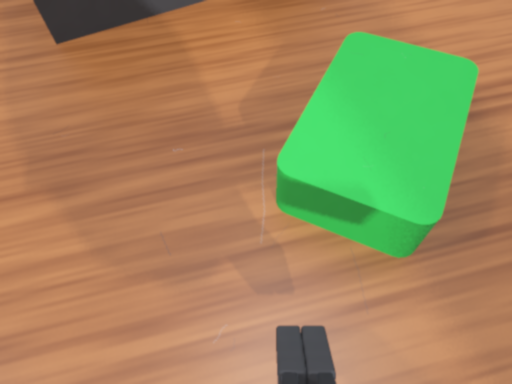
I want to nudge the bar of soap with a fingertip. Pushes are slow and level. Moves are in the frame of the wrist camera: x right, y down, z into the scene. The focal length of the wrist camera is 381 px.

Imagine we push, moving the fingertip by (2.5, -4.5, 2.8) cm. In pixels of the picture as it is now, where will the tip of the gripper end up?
(357, 187)

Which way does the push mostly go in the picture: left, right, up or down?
up

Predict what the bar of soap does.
It slides along with almost no turn.

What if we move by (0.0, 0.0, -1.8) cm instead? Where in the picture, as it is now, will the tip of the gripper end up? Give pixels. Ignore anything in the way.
(308, 363)

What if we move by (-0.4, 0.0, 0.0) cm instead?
(285, 337)

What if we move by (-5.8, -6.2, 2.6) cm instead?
(132, 139)
